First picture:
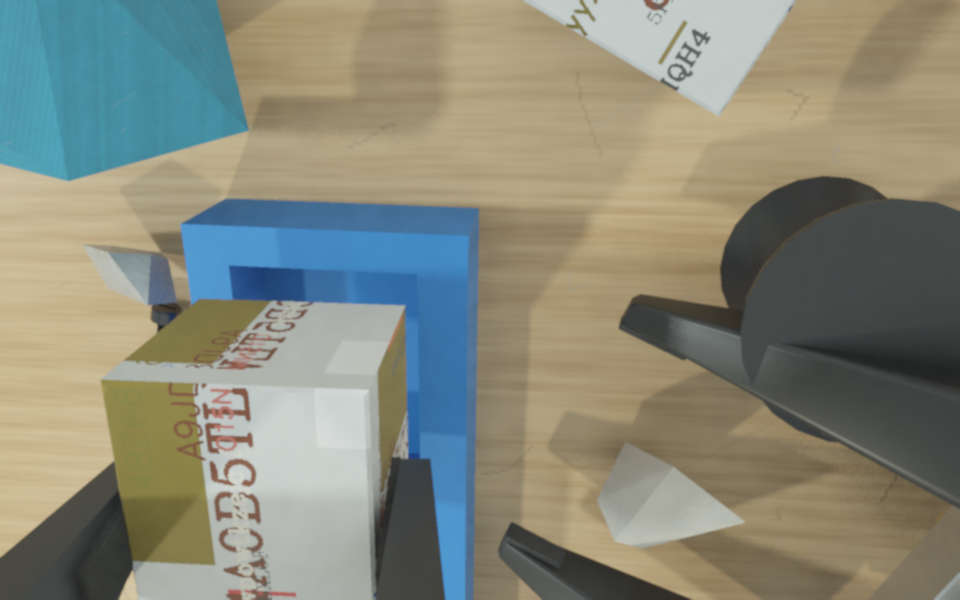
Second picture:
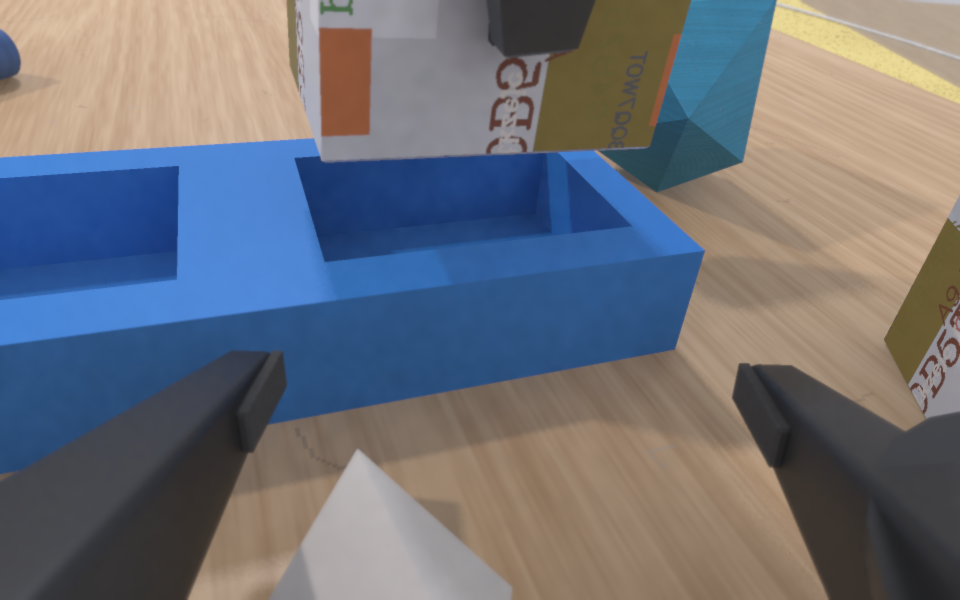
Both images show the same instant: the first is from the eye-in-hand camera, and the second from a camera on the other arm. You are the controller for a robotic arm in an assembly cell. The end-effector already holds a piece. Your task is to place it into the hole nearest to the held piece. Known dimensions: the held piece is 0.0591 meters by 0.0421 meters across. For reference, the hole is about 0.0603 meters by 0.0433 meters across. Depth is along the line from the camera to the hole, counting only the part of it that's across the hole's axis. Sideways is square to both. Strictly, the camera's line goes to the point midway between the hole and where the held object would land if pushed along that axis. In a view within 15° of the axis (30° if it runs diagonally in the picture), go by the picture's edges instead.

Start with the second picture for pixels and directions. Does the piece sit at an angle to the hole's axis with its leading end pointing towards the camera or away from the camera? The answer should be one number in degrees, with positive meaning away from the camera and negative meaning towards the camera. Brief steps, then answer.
Leading end at (461, 107)
10 mm back along its center line: (466, 55)
If it were straight, that would be at (464, 54)
The difference has a component of 0.5 px towards the camera
At about 1.59 px/mm, that's 0.5 / 1.59 = 0.3 mm
Its back end leans asin(0.3 / 10) = 2° that way, so its leading end points away from the camera
Answer: 2
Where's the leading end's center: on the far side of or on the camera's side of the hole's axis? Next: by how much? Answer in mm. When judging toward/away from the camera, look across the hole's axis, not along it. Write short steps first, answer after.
The second picture: leading end at (461, 107), hole at (455, 190)
The first picture: leading end at (311, 429), hole at (329, 388)
Let g be the gap along the axis, d the offset away from the second picture's camera, and s the offset to the right in the second picture
s ≈ 0.3 mm
In the second picture it looks 15.8 mm out along the axis: 0.89 g + 0.45 d = 15.8
In the first picture it looks 1.1 mm across the axis (right is positive): -0.98 d - 0.2 s = 1.1
Solving: g = 18.4 mm, d = -1.2 mm
Answer: 1.2 mm to the camera's side
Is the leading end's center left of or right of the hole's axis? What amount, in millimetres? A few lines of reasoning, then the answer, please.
Leading end at (461, 107), hole at (455, 190)
Gap along the axis ≈ 18.3 mm
Pushed straight in, it lands at (456, 193)
Its miss has a component of 1.6 px right
Scale that way ≈ 4.82 px/mm
Offset = 1.6 / 4.82 = 0.3 mm
Answer: 0.3 mm right
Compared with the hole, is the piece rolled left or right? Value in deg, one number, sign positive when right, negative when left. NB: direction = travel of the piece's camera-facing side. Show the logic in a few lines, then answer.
Across its leading end, its midline runs from (307, 110) to (594, 104)
Matched to the hole, that would run from (307, 110) to (594, 104)
So it's rolled about 0°
Answer: 0
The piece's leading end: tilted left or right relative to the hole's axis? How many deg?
2° left
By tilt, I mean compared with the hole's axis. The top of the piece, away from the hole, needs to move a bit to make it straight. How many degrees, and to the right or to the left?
2° to the left
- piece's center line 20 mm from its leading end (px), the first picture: (283, 481)
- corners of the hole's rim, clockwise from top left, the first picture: (228, 265), (417, 274), (420, 499), (254, 487)
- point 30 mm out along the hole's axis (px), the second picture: (463, 43)
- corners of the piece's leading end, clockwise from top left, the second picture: (293, 69), (554, 69), (643, 148), (325, 162)
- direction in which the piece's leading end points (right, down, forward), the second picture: [-0.12, 0.80, 0.59]
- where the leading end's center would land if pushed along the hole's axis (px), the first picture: (334, 389)
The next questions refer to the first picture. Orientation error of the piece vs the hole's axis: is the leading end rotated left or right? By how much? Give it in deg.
1° left
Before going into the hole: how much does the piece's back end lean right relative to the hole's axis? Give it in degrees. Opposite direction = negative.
1
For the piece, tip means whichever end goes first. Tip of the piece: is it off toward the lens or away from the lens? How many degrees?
Away from the lens, 3°
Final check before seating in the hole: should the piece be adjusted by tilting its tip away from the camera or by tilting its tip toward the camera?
It should be adjusted by tilting its tip 3° toward the camera.
